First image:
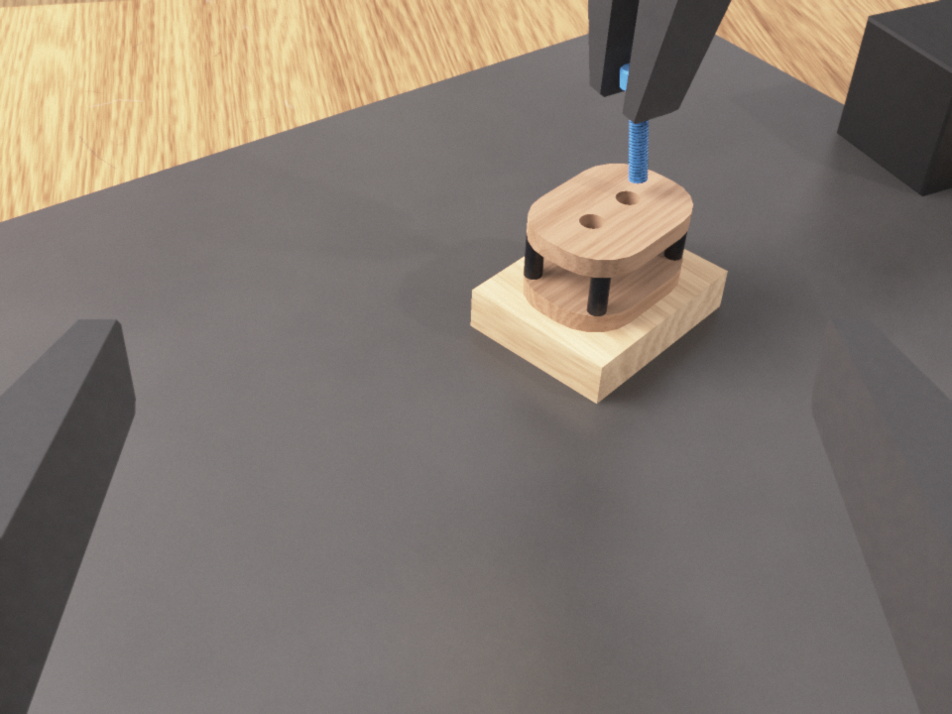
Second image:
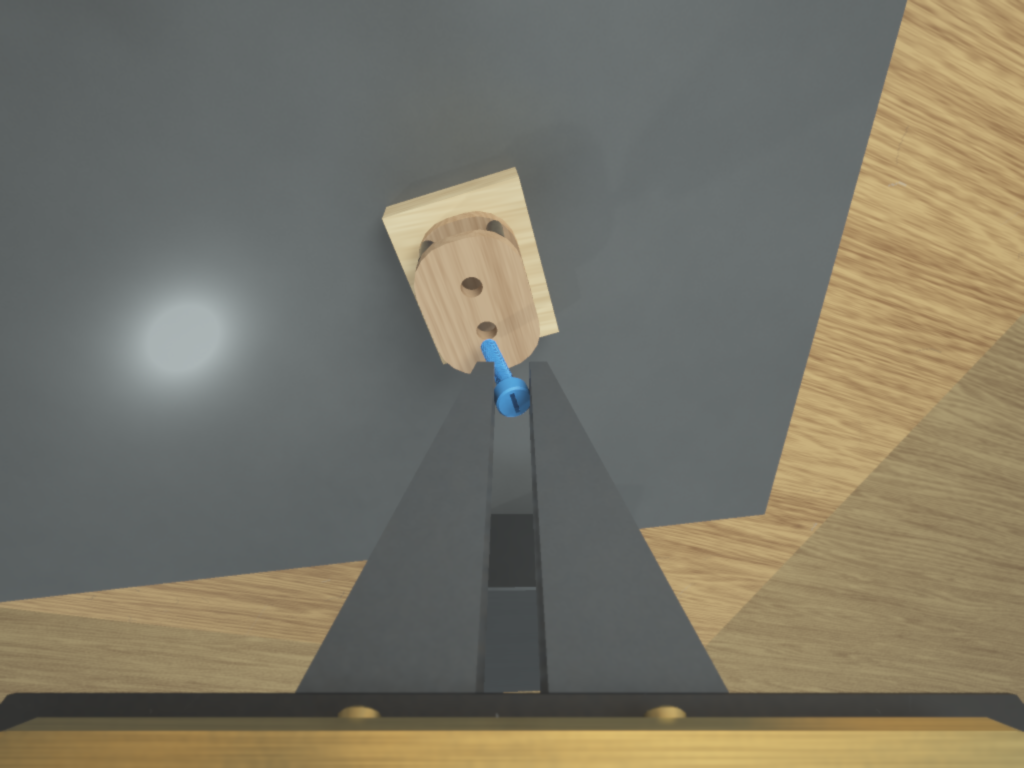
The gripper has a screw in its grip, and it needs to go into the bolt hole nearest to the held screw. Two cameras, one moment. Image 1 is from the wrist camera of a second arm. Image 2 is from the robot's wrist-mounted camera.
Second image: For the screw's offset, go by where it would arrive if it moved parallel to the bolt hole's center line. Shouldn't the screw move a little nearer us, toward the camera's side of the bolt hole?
Yes
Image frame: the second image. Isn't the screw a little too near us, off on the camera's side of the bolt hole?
No
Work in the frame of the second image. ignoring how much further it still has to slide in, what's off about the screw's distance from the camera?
it's too far
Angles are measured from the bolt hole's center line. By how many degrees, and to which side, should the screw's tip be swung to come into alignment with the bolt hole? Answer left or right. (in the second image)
11 degrees, right
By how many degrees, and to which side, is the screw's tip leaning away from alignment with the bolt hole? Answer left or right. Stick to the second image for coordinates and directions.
11 degrees, left
